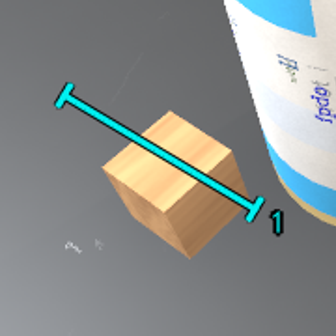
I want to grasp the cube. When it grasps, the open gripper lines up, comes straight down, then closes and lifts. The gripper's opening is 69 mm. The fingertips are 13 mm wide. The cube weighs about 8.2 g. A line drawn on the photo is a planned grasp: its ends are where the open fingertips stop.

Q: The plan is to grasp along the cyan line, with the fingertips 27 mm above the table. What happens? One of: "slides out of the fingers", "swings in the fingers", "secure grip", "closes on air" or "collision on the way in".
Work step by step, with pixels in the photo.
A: Open fingertips: (64, 95) and (254, 209)
Way in: clear.
Between the pads: nothing. They close 3 mm short of it.
Answer: closes on air
